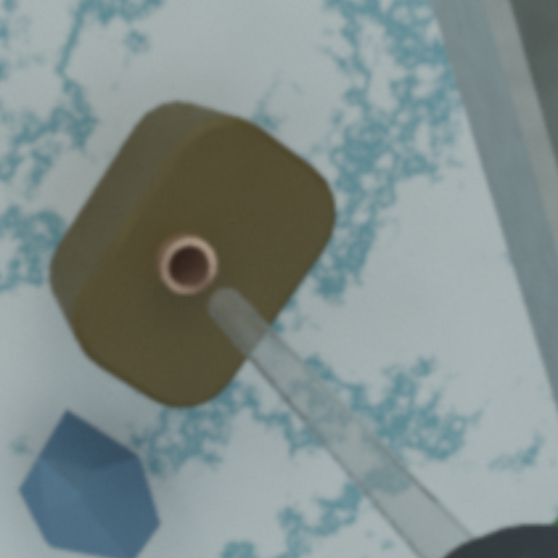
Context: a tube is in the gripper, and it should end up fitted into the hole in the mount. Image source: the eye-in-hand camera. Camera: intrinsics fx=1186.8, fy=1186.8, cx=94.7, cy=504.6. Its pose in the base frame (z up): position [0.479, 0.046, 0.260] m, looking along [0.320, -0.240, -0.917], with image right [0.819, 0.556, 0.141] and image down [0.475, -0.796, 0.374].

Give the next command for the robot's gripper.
Tilt the tube's tail end 2 degrees left and 5 degrees up in the image, pivoting on its tip. Move the tube 5 mm left and 5 mm up in the image. Then push it straight in.

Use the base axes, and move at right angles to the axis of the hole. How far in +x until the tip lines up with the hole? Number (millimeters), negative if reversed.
-7

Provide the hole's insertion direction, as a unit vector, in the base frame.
[0.00, 0.00, -1.00]

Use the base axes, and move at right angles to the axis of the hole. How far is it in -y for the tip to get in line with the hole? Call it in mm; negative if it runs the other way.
-2

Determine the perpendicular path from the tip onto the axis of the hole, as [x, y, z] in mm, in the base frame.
[-6.7, 1.7, 0.0]
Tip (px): (224, 305)
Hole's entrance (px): (188, 266)
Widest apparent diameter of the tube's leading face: 35 px
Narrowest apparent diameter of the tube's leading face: 32 px
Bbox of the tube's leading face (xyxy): [208, 288, 241, 321]
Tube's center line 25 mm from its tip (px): (268, 352)
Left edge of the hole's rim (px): (168, 266)
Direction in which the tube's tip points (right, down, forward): [-0.18, -0.45, 0.88]
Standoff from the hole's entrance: 9 mm
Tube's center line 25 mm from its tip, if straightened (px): (263, 340)
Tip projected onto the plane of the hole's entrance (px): (212, 294)
